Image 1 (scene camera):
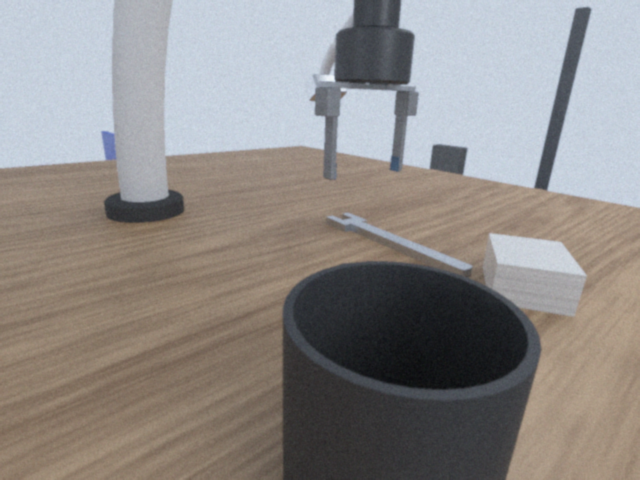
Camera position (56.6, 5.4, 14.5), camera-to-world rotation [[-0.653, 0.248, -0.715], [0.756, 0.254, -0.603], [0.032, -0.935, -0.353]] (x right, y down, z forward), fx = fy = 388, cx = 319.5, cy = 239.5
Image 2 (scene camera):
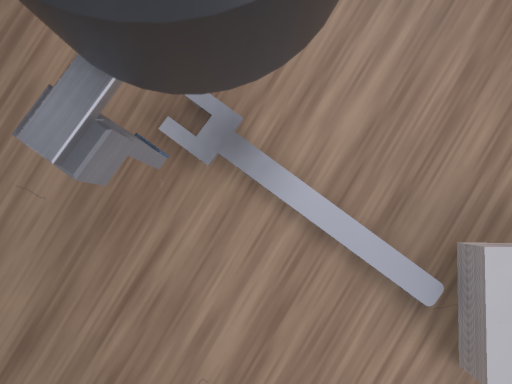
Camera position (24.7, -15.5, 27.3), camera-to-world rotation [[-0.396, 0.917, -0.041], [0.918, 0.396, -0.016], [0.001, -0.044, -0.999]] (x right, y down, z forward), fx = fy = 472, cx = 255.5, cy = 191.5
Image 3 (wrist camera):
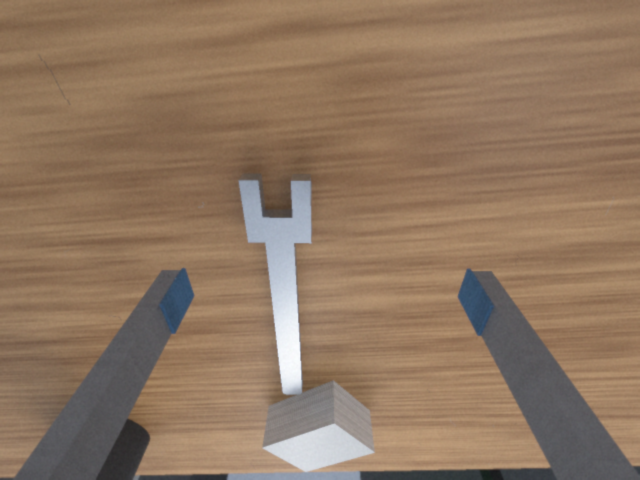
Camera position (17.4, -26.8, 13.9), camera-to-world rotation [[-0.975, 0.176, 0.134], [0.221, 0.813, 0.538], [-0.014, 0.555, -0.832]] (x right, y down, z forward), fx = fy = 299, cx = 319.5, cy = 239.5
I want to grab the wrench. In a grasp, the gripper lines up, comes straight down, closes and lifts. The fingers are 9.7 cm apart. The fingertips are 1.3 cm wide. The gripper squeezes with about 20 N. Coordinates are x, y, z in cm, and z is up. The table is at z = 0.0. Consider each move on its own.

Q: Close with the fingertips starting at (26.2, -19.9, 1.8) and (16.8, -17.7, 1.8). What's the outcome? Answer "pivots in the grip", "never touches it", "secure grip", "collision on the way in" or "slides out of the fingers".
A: never touches it

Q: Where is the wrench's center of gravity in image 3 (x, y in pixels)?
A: (285, 301)

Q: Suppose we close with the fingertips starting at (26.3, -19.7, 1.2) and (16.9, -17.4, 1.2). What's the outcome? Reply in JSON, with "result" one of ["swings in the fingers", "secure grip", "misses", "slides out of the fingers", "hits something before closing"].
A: {"result": "misses"}

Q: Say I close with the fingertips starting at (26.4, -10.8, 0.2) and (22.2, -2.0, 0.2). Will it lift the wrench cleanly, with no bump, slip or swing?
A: No

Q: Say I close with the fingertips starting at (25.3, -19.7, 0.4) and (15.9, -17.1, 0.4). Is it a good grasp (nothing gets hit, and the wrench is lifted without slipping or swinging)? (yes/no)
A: yes

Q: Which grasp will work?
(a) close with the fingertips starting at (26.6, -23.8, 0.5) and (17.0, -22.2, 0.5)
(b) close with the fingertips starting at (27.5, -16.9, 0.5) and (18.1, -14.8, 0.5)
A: (b)

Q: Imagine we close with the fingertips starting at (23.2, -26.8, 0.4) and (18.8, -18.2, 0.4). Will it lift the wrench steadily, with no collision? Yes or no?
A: No
